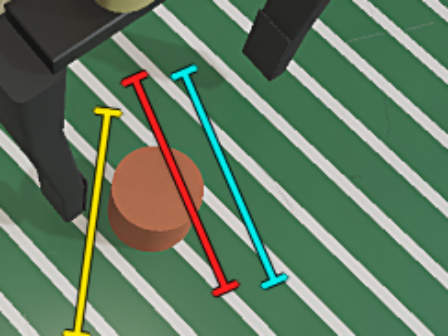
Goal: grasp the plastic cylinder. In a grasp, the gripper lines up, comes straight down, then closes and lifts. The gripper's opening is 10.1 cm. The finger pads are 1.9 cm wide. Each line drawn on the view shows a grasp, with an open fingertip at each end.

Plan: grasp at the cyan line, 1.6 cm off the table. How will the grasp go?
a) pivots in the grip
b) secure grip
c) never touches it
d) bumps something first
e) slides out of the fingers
c
